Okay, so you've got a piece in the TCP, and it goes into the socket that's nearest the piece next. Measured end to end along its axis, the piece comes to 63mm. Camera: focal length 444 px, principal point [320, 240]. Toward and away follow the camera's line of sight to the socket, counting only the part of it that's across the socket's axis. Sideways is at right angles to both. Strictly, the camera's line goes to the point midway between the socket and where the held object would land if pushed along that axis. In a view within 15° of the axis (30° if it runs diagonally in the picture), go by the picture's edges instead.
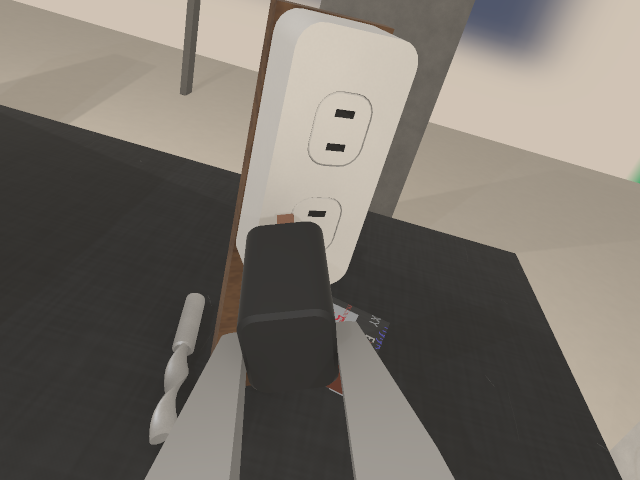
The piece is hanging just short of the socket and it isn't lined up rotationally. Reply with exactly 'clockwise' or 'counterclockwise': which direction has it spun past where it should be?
counterclockwise
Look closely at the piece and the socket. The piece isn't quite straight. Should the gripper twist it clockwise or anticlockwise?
clockwise
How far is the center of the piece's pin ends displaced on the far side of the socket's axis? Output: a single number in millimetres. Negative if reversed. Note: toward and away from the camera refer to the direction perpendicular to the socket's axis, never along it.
-9.4
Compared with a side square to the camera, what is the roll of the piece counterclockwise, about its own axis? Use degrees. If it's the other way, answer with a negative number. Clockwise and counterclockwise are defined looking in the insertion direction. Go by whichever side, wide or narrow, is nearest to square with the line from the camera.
5.1
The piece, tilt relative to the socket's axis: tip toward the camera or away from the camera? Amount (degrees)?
away, 9.5°
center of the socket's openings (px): [313, 227]
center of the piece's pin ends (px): [287, 229]
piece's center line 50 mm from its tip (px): [289, 322]
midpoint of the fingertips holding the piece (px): [290, 332]
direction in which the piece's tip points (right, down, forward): [-0.07, -0.57, 0.82]
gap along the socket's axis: 4.3 mm
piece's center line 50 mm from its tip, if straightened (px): [337, 320]
